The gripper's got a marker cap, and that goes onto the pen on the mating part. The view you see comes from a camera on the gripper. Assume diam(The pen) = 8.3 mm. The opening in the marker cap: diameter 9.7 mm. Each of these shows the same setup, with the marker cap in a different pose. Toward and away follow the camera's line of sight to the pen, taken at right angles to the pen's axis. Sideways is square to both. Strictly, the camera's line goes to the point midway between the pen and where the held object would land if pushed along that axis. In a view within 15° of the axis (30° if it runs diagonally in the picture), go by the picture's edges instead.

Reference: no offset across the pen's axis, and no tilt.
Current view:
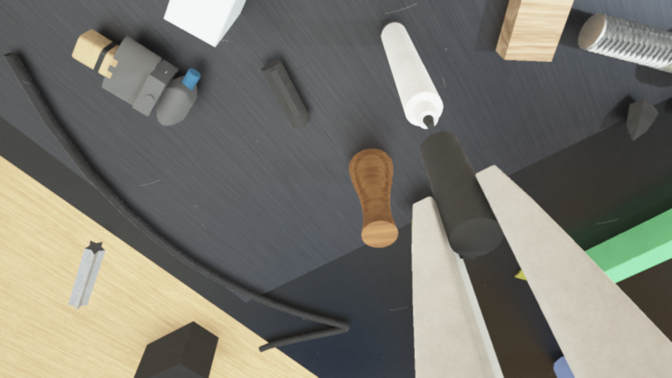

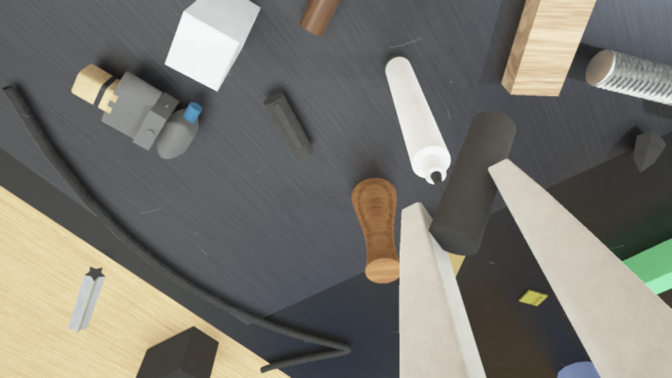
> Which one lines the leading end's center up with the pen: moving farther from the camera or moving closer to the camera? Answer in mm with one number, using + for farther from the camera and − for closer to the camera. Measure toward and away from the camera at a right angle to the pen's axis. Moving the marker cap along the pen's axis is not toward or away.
15.4
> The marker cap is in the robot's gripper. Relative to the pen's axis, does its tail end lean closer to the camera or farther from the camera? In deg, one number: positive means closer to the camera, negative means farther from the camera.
-5

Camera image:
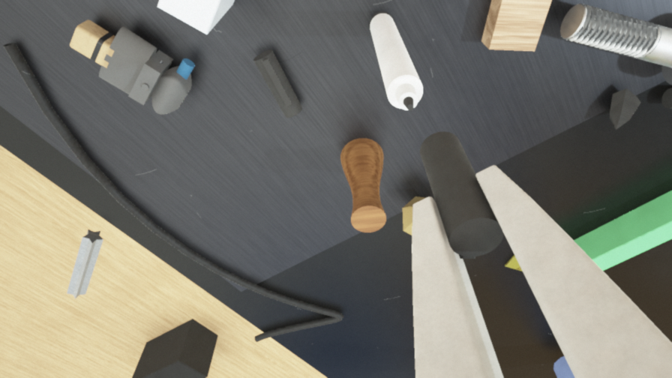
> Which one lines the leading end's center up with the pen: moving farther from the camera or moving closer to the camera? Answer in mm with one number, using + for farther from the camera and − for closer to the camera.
-4.7
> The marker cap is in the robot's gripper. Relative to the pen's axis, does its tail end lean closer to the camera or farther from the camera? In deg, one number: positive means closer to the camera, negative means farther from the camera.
0

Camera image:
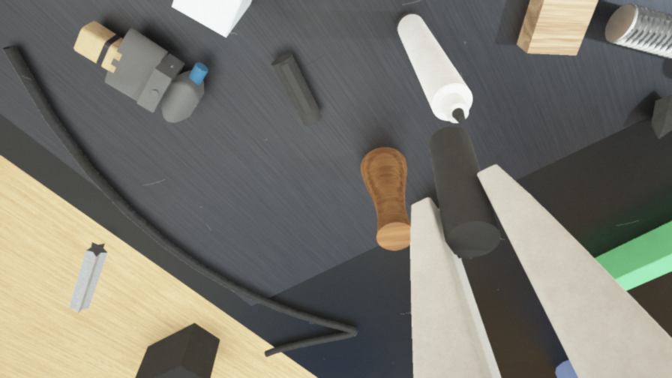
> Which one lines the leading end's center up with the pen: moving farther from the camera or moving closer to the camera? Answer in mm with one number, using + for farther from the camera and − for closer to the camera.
-1.4
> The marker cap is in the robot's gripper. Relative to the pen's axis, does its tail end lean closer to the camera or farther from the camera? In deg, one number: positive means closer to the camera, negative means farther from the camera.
-1

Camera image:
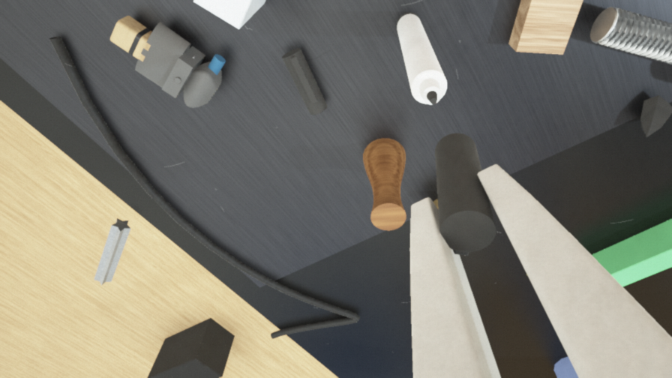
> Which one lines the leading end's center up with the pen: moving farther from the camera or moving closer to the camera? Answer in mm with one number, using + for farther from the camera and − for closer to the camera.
-5.9
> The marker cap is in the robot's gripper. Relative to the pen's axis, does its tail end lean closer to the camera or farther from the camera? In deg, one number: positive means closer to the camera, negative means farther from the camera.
4

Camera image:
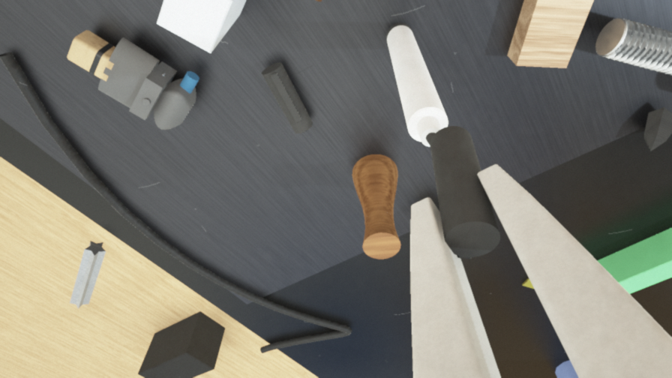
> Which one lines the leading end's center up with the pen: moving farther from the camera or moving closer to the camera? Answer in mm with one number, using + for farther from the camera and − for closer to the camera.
1.1
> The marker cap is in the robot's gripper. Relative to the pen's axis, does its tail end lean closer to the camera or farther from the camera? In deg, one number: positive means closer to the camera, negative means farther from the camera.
-1

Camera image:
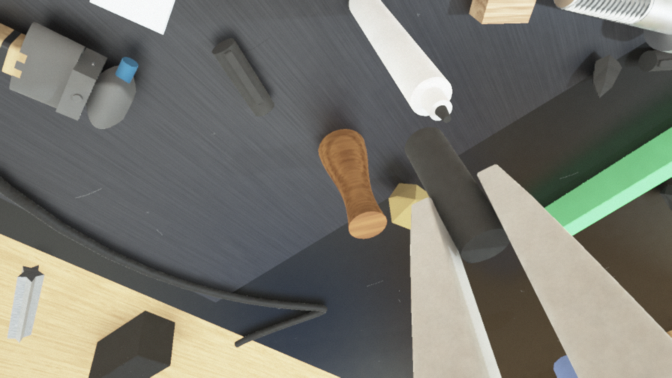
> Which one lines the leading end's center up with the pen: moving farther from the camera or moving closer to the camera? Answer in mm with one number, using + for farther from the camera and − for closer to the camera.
-2.6
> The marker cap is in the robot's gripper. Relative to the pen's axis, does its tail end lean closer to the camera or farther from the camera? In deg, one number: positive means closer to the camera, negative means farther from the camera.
-3

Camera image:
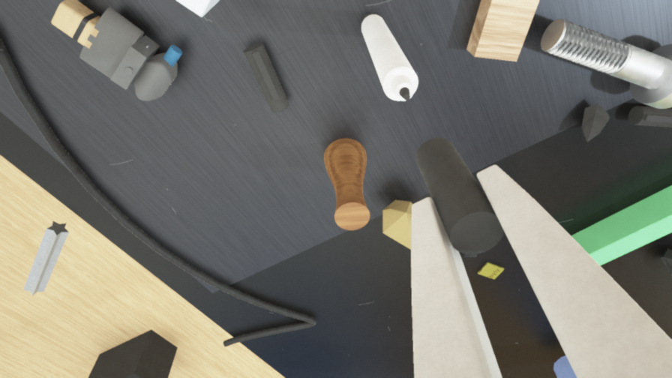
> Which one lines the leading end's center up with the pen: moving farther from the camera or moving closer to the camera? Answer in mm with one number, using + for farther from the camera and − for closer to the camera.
-9.2
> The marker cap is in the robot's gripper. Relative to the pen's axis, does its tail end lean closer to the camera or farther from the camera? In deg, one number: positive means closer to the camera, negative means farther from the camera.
3
